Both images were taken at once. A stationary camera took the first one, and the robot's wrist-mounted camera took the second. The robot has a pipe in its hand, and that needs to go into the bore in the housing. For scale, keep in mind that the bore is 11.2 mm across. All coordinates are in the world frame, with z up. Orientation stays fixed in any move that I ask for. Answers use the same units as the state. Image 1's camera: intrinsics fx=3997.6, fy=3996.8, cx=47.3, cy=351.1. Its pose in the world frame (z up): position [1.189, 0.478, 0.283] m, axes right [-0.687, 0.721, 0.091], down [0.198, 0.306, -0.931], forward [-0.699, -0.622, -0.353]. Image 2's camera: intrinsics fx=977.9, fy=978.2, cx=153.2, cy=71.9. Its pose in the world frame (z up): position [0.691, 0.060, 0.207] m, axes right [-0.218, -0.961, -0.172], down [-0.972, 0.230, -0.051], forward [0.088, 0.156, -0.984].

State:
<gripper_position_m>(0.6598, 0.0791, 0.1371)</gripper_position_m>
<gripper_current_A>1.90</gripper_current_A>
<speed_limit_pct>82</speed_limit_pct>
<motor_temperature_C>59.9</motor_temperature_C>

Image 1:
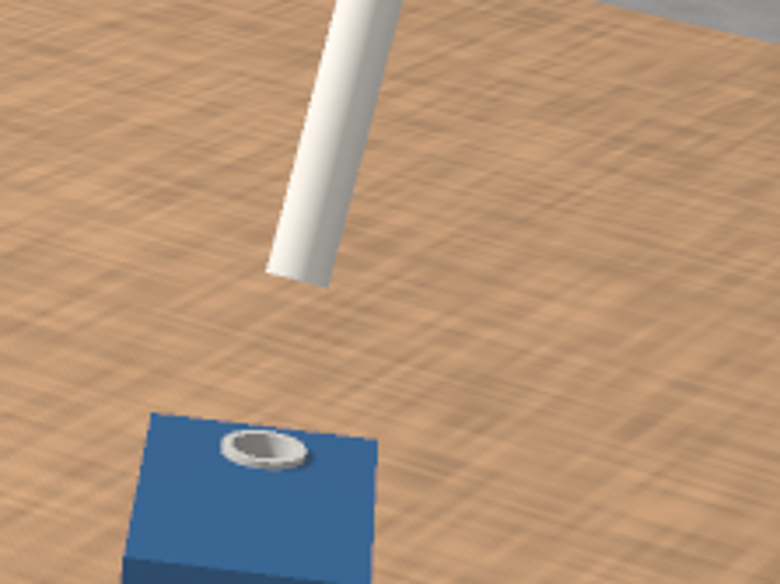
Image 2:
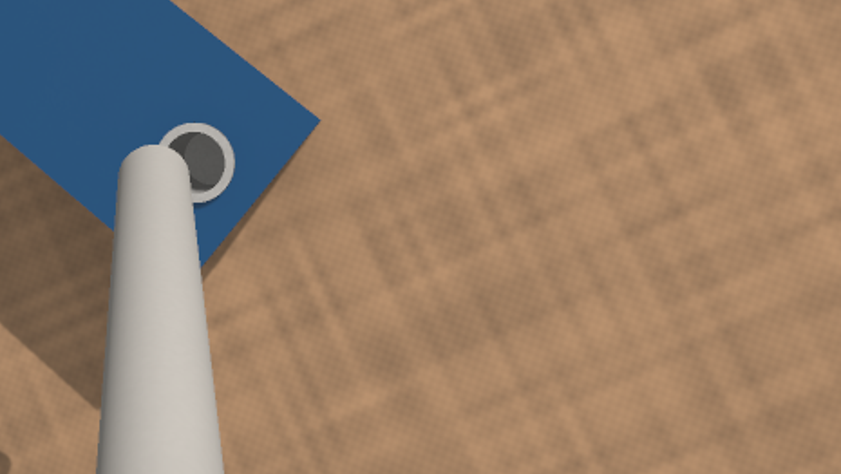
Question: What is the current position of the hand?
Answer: (0.6598, 0.0791, 0.1371)
